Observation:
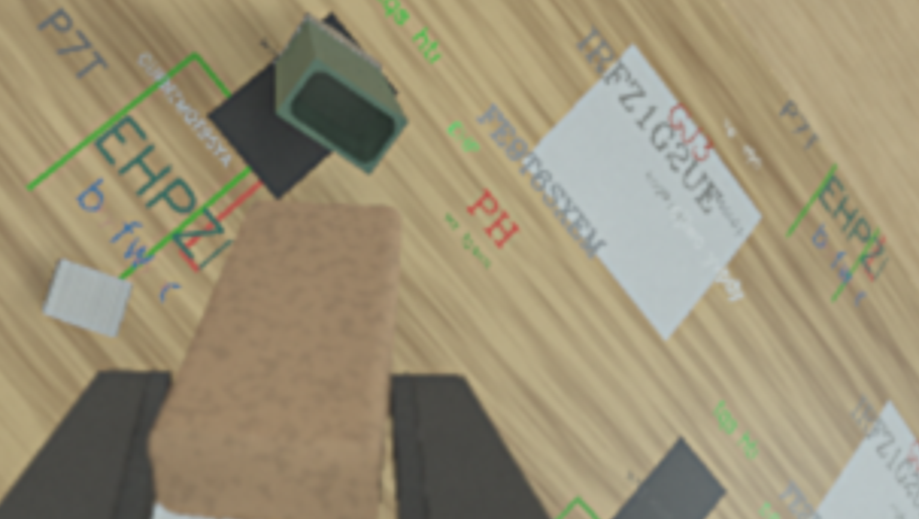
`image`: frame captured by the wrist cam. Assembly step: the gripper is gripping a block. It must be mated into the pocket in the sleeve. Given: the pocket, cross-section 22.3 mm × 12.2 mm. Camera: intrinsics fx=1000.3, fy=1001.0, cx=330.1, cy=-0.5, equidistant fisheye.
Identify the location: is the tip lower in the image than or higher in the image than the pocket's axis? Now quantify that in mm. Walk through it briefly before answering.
Tip at (323, 239), pocket at (343, 117)
Gap along the axis ≈ 80.3 mm
Pushed straight in, it lands at (306, 107)
Its miss has a component of 10.4 px toward the top of the picture
Scale that way ≈ 4.55 px/mm
Offset = 10.4 / 4.55 = 2.3 mm
Answer: 2.3 mm higher
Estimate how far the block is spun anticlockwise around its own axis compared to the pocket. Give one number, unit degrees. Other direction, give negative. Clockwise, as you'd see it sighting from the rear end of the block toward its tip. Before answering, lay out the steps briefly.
Across its tip, its midline runs from (247, 235) to (401, 242)
Matched to the pocket, that would run from (260, 195) to (386, 280)
So it's rolled about 35° anticlockwise
Answer: 35
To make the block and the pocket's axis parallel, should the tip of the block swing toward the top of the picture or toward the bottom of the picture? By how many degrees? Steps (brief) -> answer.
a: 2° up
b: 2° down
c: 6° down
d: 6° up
Tip at (323, 239)
50 mm back along its center line: (265, 476)
If it were straight, that would be at (350, 430)
The difference has a component of 49.1 px toward the bottom of the picture
At about 9.04 px/mm, that's 49.1 / 9.04 = 5.4 mm
Its rear end leans asin(5.4 / 50) = 6° that way, so its tip points toward the top of the picture
Answer: c
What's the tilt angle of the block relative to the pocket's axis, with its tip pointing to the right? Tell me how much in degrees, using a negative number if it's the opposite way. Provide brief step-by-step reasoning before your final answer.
Tip at (323, 239)
50 mm back along its center line: (265, 476)
If it were straight, that would be at (350, 430)
The difference has a component of 85.2 px to the left
At about 11.11 px/mm, that's 85.2 / 11.11 = 7.7 mm
Its rear end leans asin(7.7 / 50) = 9° that way, so its tip points to the right
Answer: 9
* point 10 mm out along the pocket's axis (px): (346, 129)
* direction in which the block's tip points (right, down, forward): [0.10, -0.22, 0.97]
